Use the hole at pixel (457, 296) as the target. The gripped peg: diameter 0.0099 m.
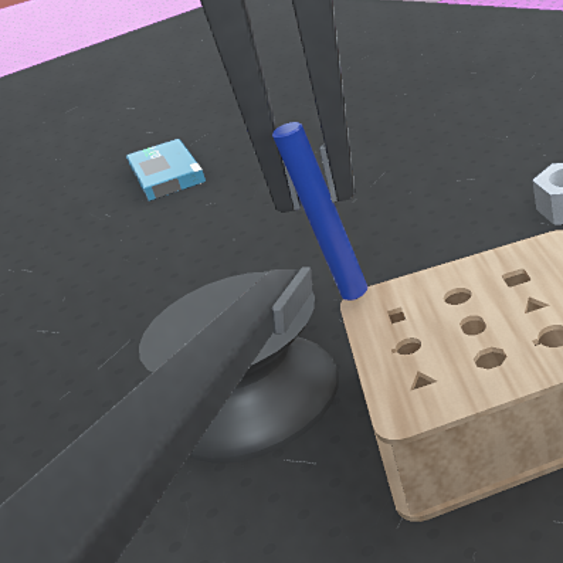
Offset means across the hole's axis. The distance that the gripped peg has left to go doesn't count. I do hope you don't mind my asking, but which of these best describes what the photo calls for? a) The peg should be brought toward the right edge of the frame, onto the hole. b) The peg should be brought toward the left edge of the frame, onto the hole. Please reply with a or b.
a
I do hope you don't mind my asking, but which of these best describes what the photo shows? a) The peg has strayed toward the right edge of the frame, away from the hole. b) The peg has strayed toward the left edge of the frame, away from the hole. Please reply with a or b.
b
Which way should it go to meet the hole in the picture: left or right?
Right
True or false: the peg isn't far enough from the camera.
False
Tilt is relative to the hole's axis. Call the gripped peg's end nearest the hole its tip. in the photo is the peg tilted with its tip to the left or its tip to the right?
right
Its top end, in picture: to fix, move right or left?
right
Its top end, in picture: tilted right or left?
left
